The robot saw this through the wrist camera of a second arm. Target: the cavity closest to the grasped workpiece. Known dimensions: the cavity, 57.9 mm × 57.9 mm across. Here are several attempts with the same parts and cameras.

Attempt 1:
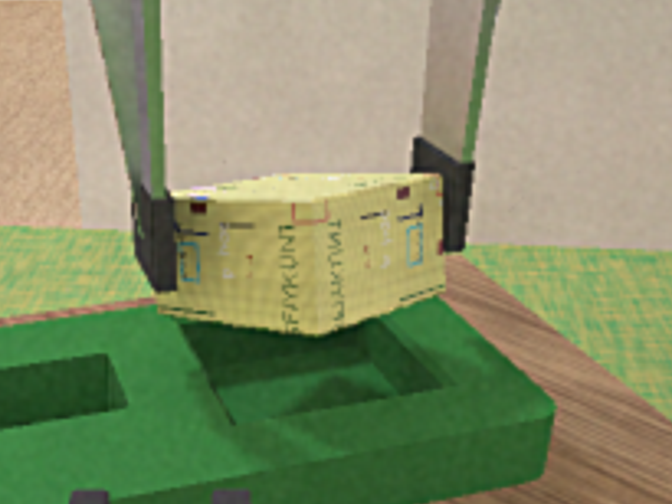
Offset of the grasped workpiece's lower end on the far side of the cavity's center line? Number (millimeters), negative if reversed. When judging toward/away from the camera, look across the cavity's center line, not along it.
-3.4
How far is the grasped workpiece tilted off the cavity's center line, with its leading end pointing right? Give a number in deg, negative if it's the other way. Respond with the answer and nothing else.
4.7
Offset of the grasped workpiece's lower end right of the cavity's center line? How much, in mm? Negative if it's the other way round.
-1.4

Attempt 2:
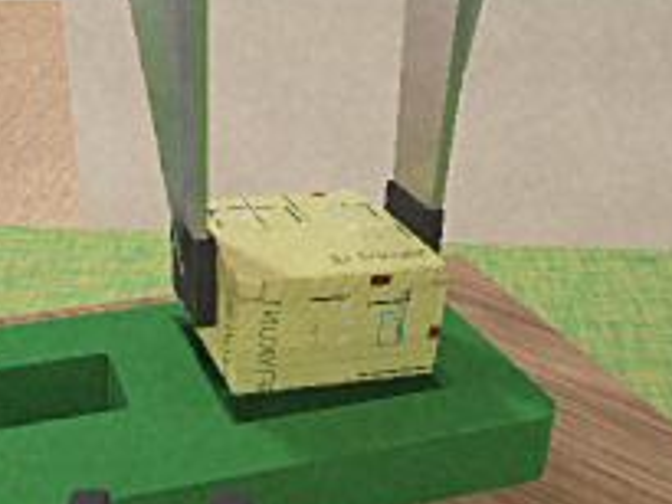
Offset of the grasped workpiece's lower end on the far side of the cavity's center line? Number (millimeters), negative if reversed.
1.8
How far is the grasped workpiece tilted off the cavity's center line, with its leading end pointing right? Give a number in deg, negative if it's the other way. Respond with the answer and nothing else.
-3.5
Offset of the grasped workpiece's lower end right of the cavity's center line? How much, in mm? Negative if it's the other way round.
-2.0

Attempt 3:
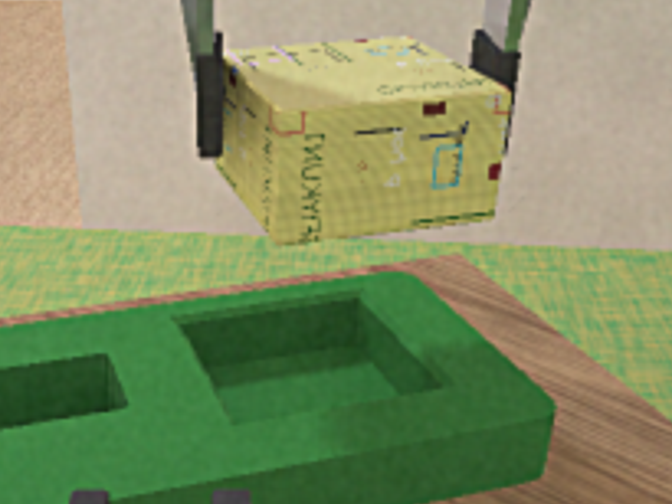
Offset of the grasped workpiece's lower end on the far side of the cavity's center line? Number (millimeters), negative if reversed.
1.9
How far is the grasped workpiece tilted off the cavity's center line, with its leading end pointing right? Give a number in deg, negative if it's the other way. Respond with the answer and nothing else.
-0.4
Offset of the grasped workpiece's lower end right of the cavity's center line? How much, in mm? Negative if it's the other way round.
8.8

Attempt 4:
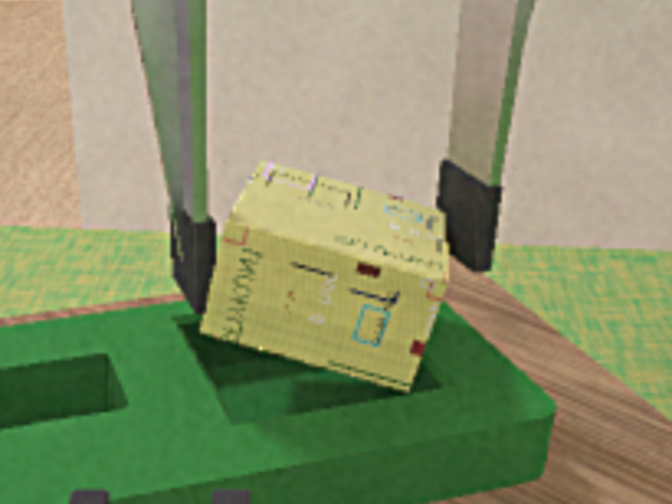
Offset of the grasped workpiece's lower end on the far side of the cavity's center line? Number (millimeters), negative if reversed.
2.4
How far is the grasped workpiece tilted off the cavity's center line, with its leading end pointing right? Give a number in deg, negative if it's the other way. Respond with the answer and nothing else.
-13.0
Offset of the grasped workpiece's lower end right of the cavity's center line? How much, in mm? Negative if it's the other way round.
2.2

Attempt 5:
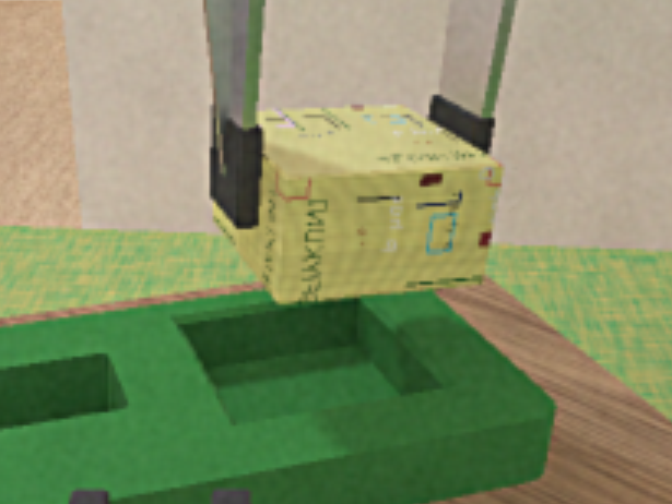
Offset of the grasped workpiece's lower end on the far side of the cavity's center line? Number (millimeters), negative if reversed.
3.7
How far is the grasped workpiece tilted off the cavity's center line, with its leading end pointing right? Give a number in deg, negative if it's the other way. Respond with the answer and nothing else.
-2.8
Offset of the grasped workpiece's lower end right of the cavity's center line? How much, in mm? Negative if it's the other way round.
8.3

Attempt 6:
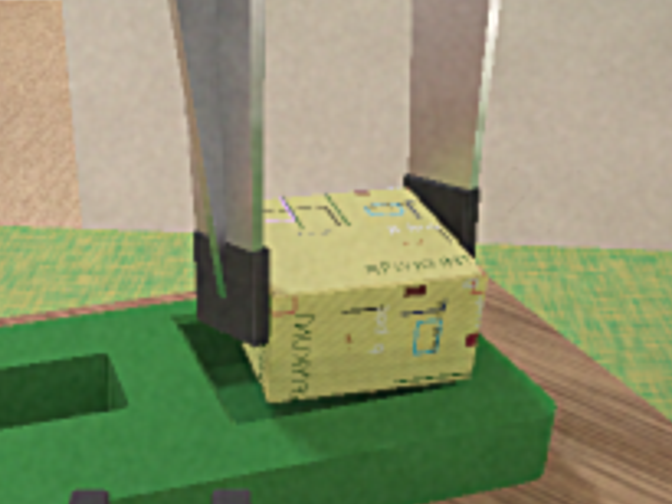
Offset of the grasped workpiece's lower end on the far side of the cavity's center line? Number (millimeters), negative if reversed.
3.8
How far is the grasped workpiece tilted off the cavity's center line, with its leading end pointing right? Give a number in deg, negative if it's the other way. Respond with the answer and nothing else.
-1.3
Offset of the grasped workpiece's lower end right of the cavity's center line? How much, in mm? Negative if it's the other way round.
9.2

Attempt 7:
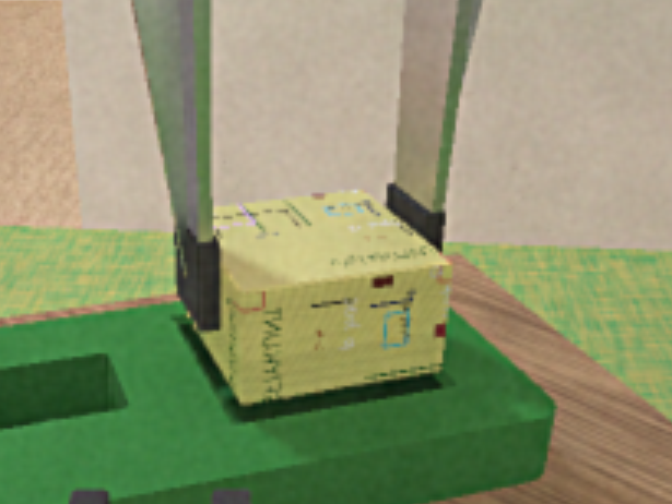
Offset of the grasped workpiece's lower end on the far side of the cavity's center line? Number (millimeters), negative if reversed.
0.0
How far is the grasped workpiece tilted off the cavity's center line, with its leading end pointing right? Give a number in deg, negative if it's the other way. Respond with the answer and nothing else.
0.0
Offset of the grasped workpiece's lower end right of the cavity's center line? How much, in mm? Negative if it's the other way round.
0.0

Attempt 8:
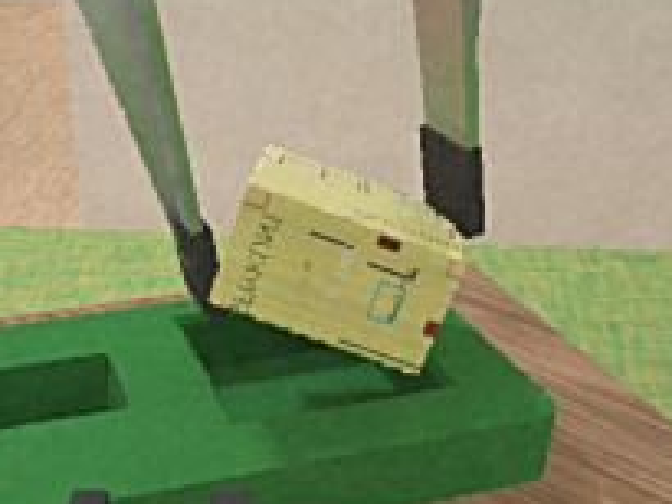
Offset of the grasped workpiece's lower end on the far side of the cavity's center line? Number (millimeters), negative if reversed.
-0.3
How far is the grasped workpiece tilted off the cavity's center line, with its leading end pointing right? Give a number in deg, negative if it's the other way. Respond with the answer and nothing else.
-18.1
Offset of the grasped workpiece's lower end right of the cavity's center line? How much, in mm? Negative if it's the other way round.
2.7
